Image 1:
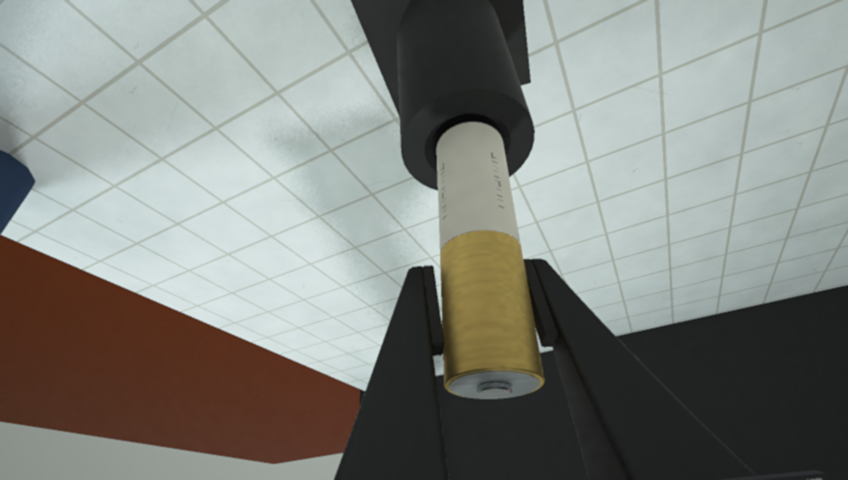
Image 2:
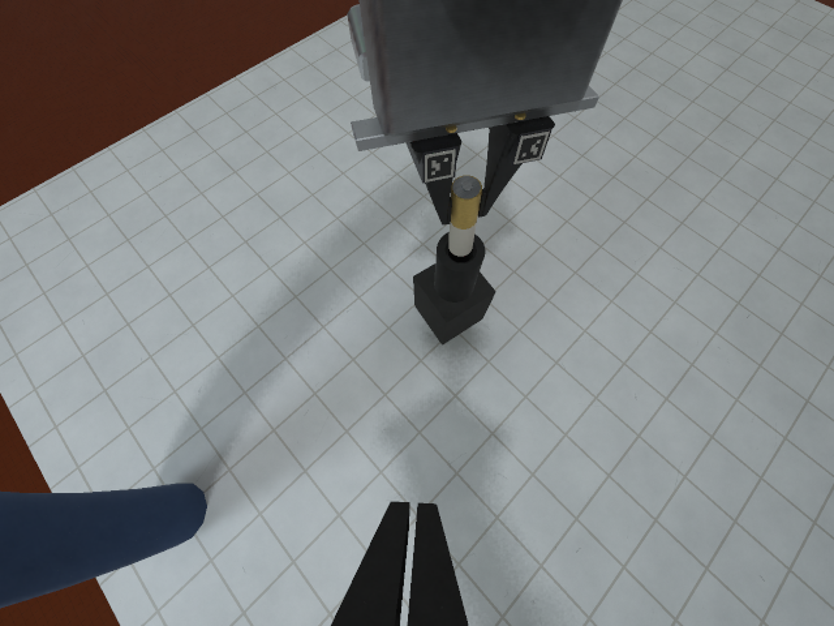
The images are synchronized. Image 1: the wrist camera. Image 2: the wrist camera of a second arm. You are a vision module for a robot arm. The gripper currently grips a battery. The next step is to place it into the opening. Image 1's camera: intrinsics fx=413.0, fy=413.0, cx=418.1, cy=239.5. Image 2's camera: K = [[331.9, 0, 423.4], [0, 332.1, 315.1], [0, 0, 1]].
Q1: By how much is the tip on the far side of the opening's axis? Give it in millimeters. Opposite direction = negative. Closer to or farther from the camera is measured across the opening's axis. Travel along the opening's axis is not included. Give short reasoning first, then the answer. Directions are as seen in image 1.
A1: Image 1: tip at [469, 148], opening at [467, 148]
Image 2: tip at [460, 246], opening at [460, 250]
Let g be the gap along the axis, d the offset away from image 1's camera, and s the offset to the right in image 1
s ≈ 0.6 mm
In image 1 it looks 0.2 mm out along the axis: 0.67 g + 0.74 d = 0.2
In image 2 it looks 2.8 mm out along the axis: 0.54 g - 0.63 d + 0.56 s = 2.8
Solving: g = 2.4 mm, d = -1.9 mm
Final answer: -1.9
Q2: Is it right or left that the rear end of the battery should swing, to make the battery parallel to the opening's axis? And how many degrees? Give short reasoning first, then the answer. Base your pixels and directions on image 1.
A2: Tip at [469, 148]
50 mm back along its center line: [486, 312]
If it were straight, that would be at [499, 311]
The difference has a component of 13.4 px left
At about 4.92 px/mm, that's 13.4 / 4.92 = 2.7 mm
Its rear end leans asin(2.7 / 50) = 3° that way, so its tip points right
Final answer: right, 3°
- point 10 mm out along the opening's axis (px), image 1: [471, 172]
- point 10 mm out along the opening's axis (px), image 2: [462, 242]
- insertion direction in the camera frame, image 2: [0.00, 0.35, 0.94]
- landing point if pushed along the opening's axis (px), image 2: [460, 247]
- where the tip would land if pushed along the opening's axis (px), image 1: [468, 142]
